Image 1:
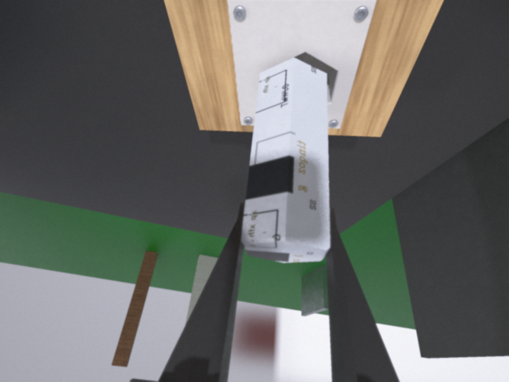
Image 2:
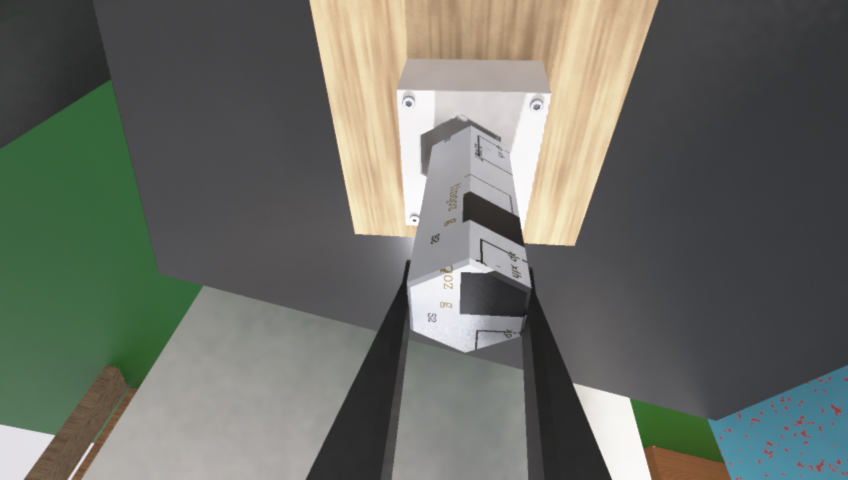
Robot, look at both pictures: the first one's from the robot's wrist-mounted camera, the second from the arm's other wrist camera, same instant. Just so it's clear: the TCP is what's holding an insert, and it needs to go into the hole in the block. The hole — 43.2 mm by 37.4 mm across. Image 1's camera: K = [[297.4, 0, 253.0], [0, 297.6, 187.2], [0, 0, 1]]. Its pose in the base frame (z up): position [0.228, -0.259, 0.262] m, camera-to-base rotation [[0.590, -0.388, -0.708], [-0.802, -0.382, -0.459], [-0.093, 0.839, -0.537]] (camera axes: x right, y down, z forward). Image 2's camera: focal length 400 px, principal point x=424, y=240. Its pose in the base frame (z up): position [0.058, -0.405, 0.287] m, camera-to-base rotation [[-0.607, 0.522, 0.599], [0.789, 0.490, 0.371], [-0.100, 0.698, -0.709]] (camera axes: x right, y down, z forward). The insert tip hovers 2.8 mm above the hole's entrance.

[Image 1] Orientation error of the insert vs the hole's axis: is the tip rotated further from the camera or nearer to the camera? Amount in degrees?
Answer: 7° nearer
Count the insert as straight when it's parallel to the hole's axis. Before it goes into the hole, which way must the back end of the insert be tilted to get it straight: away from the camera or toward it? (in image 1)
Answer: The back end must be tilted 7° toward the camera.
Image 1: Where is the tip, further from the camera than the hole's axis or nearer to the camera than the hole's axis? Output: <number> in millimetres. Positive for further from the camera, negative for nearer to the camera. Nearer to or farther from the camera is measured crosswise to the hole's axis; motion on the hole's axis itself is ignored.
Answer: -3.3
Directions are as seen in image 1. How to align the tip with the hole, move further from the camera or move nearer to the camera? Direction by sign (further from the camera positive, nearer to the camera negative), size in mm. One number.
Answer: 3.3
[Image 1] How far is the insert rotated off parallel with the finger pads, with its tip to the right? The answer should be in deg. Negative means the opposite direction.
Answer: 0
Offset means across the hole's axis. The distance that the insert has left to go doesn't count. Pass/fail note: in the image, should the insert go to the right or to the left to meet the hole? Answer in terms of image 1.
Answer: To the right
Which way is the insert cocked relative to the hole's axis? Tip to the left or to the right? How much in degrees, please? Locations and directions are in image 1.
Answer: 1° right
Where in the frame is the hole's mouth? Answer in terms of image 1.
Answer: x=301, y=87
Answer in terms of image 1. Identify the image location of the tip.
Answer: x=292, y=85
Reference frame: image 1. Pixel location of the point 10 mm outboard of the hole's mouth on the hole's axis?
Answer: x=301, y=98
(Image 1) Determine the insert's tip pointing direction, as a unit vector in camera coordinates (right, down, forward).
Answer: [0.09, -0.90, 0.43]
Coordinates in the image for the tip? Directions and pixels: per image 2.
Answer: x=469, y=165
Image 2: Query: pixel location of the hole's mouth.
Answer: x=458, y=156
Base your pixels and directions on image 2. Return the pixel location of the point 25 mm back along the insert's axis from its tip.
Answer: x=468, y=191
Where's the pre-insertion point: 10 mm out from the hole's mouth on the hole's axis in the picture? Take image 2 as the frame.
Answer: x=457, y=168
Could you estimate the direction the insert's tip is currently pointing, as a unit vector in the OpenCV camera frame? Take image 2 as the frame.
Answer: [0.10, -0.61, 0.79]
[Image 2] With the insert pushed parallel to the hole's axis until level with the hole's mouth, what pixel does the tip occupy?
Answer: x=469, y=161
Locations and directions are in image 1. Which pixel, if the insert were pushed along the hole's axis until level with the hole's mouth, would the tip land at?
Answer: x=292, y=82
